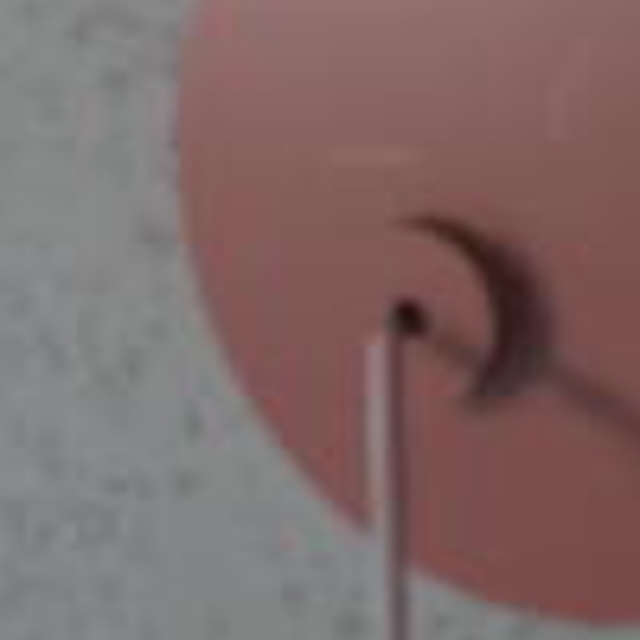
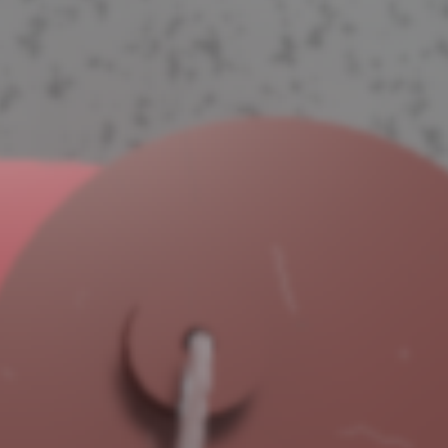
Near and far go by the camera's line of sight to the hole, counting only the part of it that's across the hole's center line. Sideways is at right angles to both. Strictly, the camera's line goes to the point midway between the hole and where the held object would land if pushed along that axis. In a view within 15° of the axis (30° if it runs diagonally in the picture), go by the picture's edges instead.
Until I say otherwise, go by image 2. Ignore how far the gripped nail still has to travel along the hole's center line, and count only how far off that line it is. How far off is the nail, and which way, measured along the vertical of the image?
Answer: 0.8 mm toward the top
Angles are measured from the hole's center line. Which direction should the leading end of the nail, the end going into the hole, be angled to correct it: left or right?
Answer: left
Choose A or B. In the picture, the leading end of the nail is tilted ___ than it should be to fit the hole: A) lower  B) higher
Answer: B
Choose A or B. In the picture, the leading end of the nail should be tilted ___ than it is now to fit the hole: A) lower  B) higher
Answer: A
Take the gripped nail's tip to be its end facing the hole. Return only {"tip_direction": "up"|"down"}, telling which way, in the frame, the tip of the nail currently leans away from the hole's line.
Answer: {"tip_direction": "up"}
